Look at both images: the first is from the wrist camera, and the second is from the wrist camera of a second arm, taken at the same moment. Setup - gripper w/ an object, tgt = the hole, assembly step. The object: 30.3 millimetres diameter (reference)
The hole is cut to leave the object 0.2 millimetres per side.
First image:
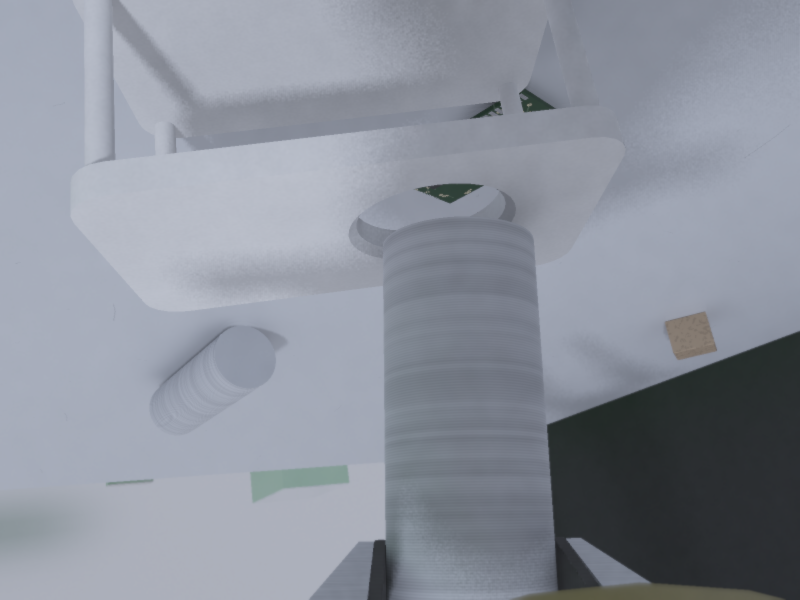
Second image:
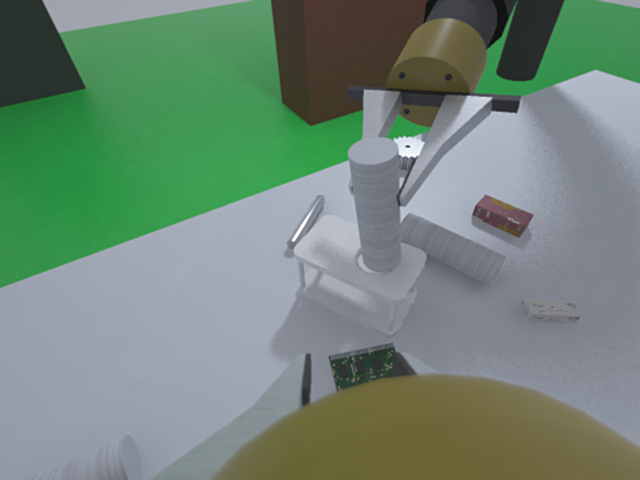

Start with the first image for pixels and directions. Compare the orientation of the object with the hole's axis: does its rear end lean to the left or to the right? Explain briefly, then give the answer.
Tip at (457, 245)
50 mm back along its center line: (467, 501)
If it were straight, that would be at (505, 497)
The difference has a component of 37.6 px to the left
At about 5.53 px/mm, that's 37.6 / 5.53 = 6.8 mm
Its rear end leans asin(6.8 / 50) = 8° that way, so its tip points to the right
Answer: left
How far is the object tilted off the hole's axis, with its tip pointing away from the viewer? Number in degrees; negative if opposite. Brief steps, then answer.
If it were straight, the object would be seen about 67° from end-on
It's seen about 70° from end-on
Its rear end leans 70 - 67 = 3° away from the viewer, so its tip points toward the viewer
Answer: -3
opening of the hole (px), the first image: (432, 225)
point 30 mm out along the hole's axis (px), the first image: (457, 367)
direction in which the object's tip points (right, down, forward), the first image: [-0.01, -0.96, 0.28]
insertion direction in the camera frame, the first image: [-0.14, -0.93, 0.34]
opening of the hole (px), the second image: (376, 258)
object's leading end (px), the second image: (381, 257)
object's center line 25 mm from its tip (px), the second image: (379, 234)
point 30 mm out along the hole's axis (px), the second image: (379, 231)
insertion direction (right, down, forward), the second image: [0.03, 0.70, 0.71]
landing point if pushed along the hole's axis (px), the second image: (381, 261)
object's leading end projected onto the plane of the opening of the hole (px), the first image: (453, 224)
